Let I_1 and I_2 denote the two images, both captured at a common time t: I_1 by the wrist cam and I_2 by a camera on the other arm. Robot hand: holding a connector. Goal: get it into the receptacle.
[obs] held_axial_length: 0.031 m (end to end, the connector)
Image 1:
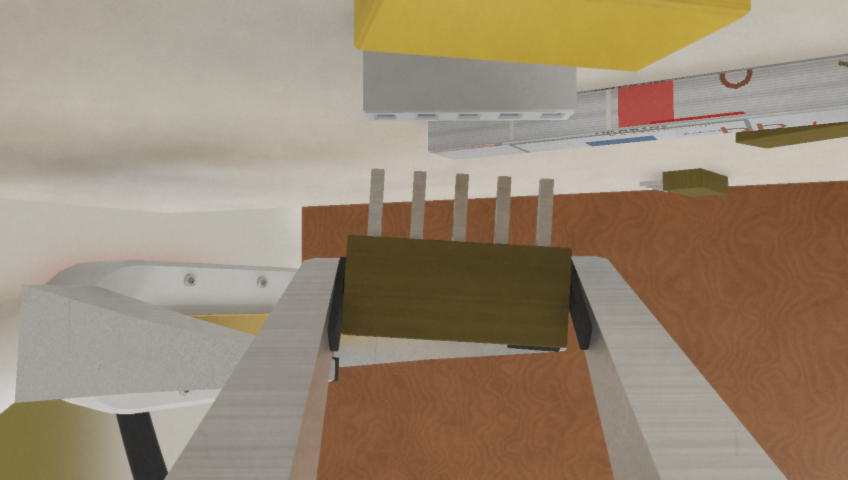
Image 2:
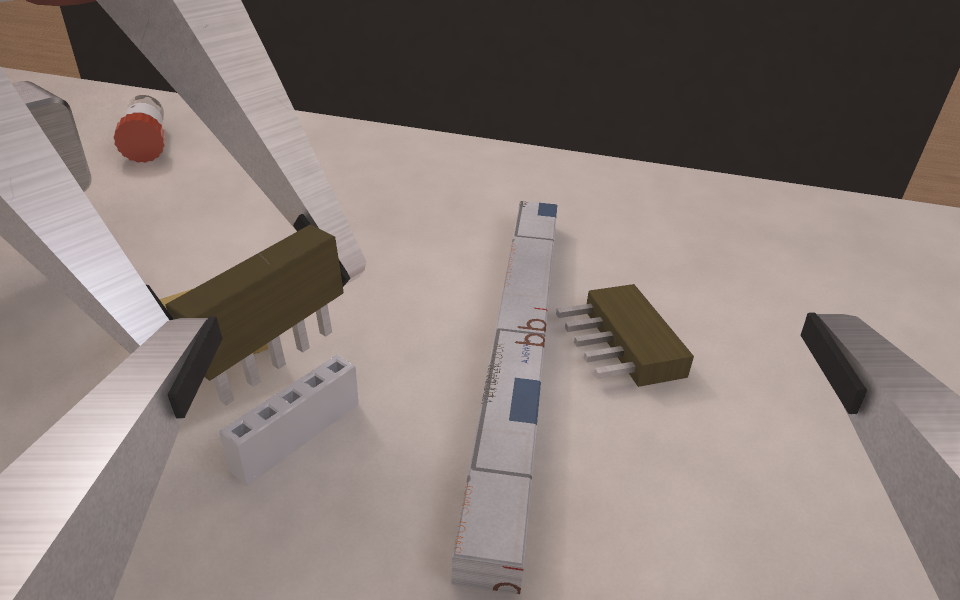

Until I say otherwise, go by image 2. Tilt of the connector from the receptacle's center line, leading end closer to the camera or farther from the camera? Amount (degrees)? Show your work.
If it were straight, the connector would be seen about 50° from end-on
It's seen about 48° from end-on
Its back end leans 50 - 48 = 2° closer to the camera, so its leading end points farther from the camera
Answer: Farther, 2 degrees

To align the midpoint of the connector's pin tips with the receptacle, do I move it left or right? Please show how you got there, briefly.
Leading end at [279, 364], receptacle at [291, 395]
Gap along the axis ≈ 11.3 mm
Pushed straight in, it lands at [284, 396]
Its miss has a component of 6.5 px left
Scale that way ≈ 3.88 px/mm
Offset = 6.5 / 3.88 = 1.7 mm
Answer: Right

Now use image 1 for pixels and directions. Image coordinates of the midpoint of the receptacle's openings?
[468, 116]

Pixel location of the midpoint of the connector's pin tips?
[462, 174]

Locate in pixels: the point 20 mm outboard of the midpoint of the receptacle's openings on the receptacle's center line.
[469, 220]

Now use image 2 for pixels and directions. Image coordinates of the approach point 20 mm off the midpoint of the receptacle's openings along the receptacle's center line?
[281, 337]

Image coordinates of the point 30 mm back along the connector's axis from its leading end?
[256, 271]

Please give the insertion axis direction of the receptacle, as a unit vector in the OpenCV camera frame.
[-0.04, 0.81, 0.58]

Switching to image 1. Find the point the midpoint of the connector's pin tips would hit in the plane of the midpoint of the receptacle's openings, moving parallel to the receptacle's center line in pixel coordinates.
[461, 115]

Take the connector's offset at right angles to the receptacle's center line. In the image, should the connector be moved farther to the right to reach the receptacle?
Yes

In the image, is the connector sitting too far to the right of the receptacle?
No
